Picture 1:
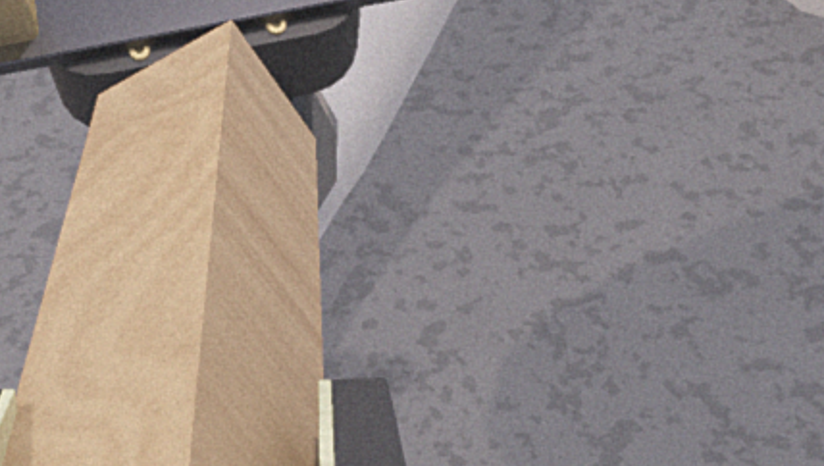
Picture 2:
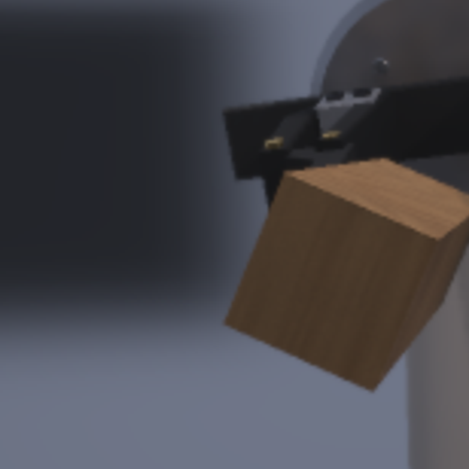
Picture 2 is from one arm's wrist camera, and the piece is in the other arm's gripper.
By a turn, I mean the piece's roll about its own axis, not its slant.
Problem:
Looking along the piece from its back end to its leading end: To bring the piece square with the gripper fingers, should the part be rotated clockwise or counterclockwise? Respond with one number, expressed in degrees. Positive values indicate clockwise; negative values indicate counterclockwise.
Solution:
30
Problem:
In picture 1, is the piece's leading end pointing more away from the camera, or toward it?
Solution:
Away
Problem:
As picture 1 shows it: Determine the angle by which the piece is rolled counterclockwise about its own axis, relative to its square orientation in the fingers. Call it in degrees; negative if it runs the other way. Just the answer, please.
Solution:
30
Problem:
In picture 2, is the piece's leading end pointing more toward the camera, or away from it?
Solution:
Toward
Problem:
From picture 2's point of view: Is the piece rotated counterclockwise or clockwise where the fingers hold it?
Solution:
Clockwise
